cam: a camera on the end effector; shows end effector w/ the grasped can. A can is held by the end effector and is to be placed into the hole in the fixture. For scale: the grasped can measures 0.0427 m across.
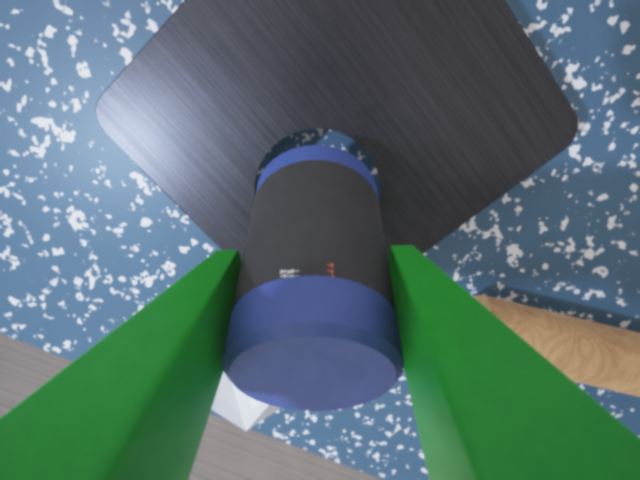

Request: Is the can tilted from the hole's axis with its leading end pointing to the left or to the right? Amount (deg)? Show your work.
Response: Leading end at [316, 193]
50 mm back along its center line: [314, 309]
If it were straight, that would be at [308, 237]
The difference has a component of 4.1 px to the right
At about 3.93 px/mm, that's 4.1 / 3.93 = 1.0 mm
Its back end leans asin(1.0 / 50) = 1° that way, so its leading end points to the left
Answer: left, 1°
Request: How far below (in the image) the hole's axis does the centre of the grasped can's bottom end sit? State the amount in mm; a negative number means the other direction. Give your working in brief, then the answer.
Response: Leading end at [316, 193], hole at [317, 194]
Gap along the axis ≈ 9.9 mm
Pushed straight in, it lands at [317, 188]
Its miss has a component of 6.1 px toward the top of the picture
Scale that way ≈ 2.54 px/mm
Offset = 6.1 / 2.54 = 2.4 mm
Answer: -2.4
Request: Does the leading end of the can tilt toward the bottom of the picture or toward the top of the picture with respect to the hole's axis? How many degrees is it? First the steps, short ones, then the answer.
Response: Leading end at [316, 193]
50 mm back along its center line: [314, 309]
If it were straight, that would be at [308, 237]
The difference has a component of 80.0 px toward the bottom of the picture
At about 3.6 px/mm, that's 80.0 / 3.6 = 22.2 mm
Its back end leans asin(22.2 / 50) = 26° that way, so its leading end points toward the top of the picture
Answer: up, 26°
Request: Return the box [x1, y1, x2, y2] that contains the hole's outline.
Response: [254, 128, 381, 253]
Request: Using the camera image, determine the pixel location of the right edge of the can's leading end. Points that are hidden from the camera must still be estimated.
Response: [370, 193]
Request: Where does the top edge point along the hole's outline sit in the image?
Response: [317, 128]
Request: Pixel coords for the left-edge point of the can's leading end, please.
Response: [263, 194]
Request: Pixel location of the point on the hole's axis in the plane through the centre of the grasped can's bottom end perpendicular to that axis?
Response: [316, 200]
